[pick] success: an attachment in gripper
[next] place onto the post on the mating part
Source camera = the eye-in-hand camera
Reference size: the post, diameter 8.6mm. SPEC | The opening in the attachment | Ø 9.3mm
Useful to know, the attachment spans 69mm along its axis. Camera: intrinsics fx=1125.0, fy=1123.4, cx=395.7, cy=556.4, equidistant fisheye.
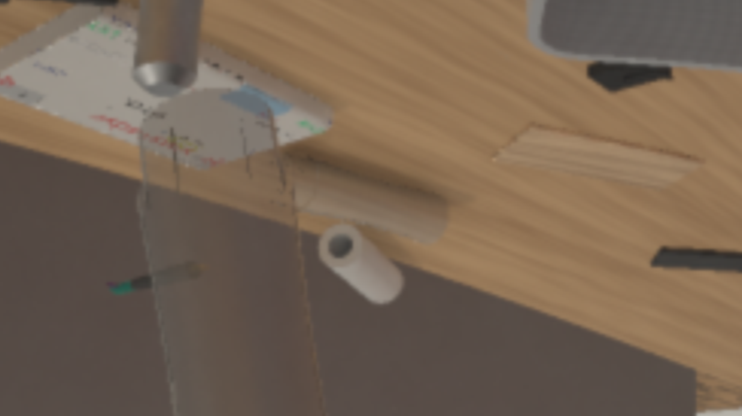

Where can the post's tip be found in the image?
(163,90)
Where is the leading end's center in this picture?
(206,127)
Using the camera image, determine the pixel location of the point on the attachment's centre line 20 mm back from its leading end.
(225,259)
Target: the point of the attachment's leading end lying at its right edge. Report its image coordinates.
(273,123)
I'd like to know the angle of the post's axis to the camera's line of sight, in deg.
64
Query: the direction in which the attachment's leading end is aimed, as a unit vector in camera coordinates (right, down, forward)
[-0.19, -0.96, 0.21]
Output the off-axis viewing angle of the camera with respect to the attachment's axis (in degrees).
55
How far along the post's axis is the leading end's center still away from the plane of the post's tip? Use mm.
6 mm
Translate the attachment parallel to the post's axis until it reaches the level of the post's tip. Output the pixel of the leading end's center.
(209,87)
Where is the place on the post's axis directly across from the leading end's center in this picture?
(159,130)
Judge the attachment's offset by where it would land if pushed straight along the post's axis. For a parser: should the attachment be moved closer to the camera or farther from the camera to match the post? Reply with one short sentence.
It should be moved farther from the camera.
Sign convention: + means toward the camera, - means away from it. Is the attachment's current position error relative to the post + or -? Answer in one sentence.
The error is +.
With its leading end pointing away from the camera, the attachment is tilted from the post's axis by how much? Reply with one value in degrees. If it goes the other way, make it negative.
12
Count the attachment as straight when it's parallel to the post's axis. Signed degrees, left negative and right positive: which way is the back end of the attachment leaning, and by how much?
+10°
